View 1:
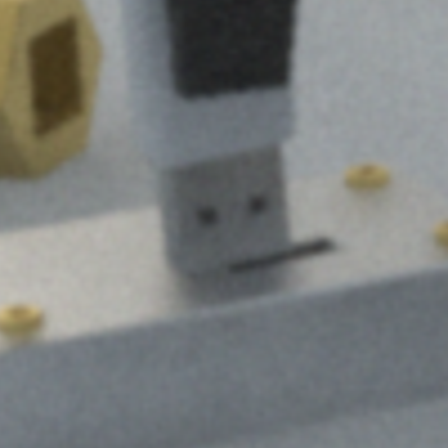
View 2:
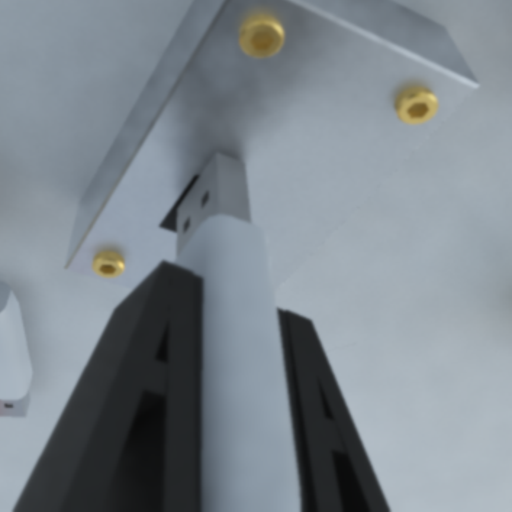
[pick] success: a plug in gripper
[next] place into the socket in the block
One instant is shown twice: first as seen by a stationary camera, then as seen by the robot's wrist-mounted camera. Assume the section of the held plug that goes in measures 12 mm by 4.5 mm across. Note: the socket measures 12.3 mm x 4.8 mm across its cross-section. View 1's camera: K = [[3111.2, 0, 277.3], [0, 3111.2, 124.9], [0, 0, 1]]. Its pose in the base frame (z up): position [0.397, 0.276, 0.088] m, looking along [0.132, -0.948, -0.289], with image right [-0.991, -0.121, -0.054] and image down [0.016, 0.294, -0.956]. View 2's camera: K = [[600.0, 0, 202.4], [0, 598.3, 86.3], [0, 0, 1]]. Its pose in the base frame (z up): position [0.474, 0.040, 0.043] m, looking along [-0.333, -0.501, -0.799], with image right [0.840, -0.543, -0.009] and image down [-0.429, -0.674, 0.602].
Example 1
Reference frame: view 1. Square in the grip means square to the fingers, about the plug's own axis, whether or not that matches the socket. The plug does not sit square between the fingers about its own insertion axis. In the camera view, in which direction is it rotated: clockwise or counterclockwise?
Counterclockwise

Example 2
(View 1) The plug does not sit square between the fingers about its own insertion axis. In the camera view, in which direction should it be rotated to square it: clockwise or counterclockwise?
Clockwise

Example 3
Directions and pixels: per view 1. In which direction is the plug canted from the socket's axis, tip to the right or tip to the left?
Right

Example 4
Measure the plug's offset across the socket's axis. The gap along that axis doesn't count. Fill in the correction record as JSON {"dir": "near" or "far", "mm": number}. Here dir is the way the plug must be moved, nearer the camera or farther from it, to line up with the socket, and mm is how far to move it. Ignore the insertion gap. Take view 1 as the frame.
{"dir": "far", "mm": 2}
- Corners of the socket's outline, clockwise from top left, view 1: [213, 258], [326, 236], [346, 250], [232, 272]
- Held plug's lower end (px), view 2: [210, 186]
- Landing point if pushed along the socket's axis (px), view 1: [229, 262]
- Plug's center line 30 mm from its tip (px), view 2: [217, 410]
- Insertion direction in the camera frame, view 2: [0.01, -0.60, 0.80]
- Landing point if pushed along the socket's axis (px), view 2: [210, 184]
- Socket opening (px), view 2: [191, 206]

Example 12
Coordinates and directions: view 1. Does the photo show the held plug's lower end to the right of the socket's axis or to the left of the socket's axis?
Left

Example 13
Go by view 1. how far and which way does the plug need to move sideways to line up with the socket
5 mm right
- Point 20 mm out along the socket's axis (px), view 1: [268, 60]
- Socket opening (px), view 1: [279, 254]
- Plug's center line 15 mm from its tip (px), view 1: [214, 114]
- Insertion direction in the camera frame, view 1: [0.05, 0.96, 0.29]
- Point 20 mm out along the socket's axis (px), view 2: [186, 339]
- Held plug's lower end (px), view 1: [229, 259]

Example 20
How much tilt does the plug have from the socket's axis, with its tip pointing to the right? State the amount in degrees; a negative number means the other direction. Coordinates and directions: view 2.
-1

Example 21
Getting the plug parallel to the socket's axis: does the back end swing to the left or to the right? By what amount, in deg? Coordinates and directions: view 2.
Left, 1 degree

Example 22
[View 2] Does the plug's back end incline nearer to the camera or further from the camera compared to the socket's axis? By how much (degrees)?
Nearer, 2 degrees

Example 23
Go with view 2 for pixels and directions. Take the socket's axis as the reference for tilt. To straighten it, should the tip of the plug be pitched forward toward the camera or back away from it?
The tip should be pitched forward toward the camera.

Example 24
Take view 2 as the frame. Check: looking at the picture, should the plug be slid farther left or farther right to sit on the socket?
Farther left

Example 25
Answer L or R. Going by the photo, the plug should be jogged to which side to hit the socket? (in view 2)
L
